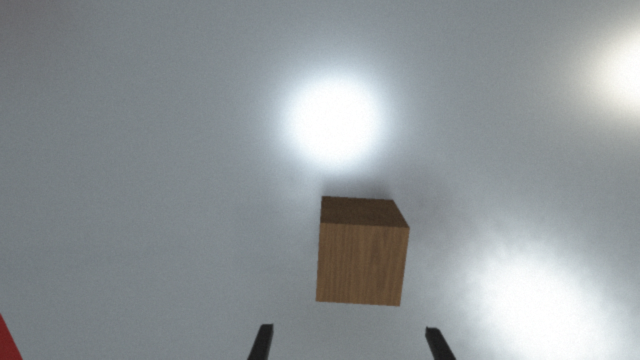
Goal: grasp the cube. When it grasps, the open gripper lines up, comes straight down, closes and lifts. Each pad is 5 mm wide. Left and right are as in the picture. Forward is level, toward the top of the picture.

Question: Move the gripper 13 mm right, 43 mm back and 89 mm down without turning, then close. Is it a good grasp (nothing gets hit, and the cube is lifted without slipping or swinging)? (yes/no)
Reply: no
